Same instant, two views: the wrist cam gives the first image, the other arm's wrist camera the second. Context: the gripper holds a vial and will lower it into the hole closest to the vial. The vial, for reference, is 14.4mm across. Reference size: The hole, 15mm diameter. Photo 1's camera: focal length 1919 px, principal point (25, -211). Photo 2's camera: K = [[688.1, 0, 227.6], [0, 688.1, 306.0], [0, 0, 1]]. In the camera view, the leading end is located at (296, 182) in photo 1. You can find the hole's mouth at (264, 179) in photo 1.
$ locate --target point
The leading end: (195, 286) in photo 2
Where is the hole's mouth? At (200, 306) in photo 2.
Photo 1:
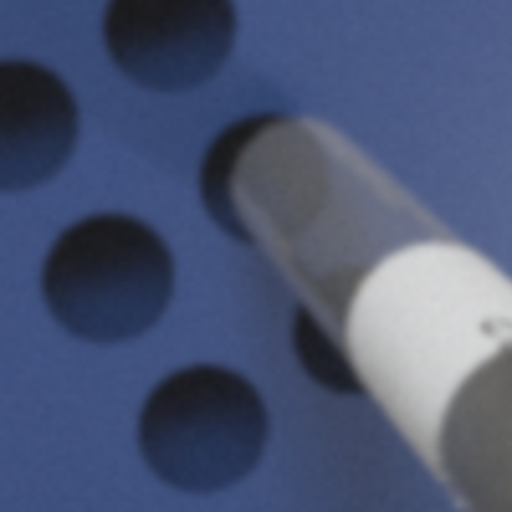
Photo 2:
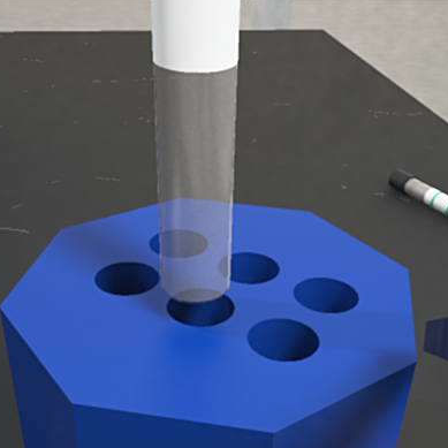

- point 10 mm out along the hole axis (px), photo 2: (201, 267)
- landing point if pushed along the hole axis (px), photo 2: (195, 312)
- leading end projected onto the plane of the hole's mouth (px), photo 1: (282, 165)
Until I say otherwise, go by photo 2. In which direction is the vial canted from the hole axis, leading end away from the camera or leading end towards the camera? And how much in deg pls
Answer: away, 1°
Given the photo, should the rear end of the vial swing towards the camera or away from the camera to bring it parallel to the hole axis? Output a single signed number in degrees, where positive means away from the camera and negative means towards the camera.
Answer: 1
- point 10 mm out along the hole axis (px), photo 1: (284, 204)
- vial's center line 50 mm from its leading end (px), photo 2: (195, 39)
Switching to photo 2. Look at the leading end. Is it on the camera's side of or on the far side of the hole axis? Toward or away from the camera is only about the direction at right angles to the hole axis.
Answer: camera's side
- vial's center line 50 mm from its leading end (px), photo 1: (445, 343)
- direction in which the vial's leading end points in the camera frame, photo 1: [-0.11, -0.06, 0.99]
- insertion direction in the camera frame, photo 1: [-0.09, -0.07, 0.99]
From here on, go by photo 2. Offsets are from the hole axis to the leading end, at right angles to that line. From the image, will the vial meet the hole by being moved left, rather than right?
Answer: No
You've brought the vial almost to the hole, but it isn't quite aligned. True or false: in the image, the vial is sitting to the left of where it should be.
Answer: True
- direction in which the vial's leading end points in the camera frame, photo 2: [-0.03, 0.82, 0.57]
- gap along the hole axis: 6.7 mm
